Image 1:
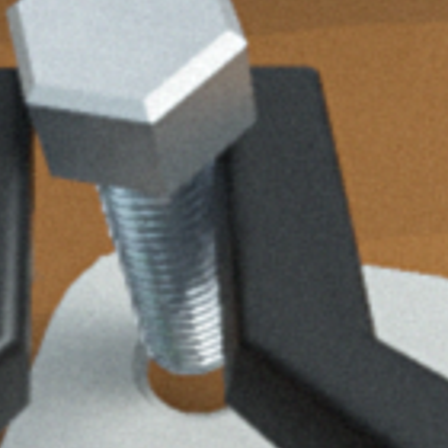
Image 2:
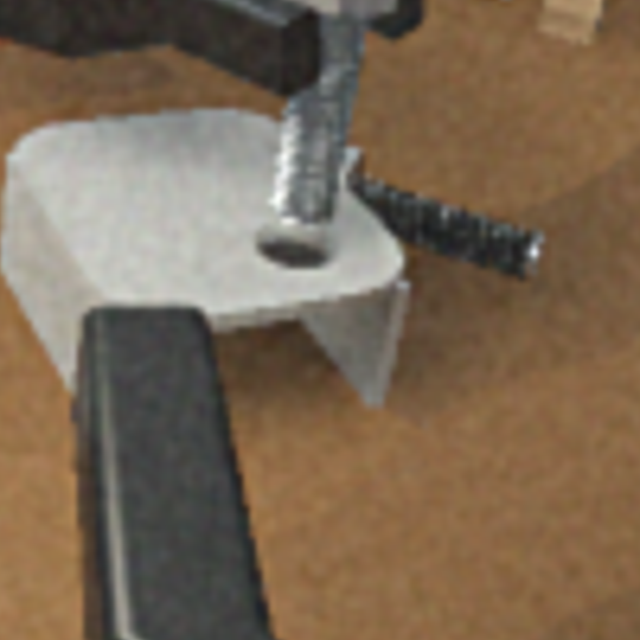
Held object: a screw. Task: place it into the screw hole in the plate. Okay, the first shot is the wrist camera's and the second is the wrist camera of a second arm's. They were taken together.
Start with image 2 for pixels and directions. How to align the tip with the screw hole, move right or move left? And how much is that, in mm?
0.0 mm
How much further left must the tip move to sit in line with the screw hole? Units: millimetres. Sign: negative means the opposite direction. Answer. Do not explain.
0.0
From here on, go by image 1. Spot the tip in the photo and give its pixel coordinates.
(193, 332)
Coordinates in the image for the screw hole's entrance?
(199, 359)
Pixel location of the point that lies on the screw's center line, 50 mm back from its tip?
(128, 53)
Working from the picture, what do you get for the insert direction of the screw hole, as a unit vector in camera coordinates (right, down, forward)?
[0.18, 0.69, 0.71]
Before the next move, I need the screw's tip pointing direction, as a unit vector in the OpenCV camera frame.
[0.18, 0.69, 0.71]
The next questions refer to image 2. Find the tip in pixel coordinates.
(302, 212)
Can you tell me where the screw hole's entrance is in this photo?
(296, 244)
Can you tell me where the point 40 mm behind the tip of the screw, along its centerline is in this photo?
(336, 8)
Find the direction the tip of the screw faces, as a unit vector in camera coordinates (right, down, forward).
[-0.04, 0.86, 0.51]
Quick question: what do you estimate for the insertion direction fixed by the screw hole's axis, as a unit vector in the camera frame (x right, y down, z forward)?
[-0.04, 0.86, 0.51]
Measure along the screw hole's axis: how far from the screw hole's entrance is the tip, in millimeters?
7.0 mm
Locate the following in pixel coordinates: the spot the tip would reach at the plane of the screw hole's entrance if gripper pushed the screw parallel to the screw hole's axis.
(296, 244)
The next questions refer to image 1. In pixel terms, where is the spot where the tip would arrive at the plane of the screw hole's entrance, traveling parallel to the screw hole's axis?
(199, 359)
